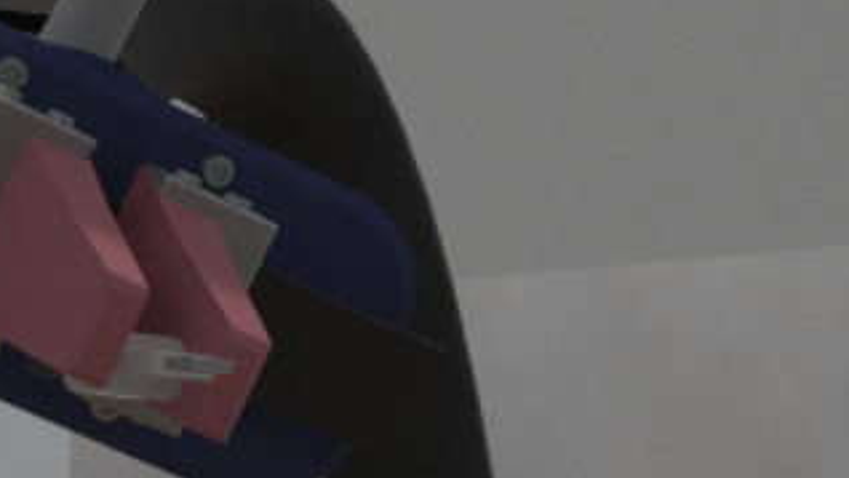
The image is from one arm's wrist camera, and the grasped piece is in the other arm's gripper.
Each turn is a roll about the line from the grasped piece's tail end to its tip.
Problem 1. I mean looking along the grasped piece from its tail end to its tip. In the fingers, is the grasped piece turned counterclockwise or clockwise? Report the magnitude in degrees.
16 degrees clockwise
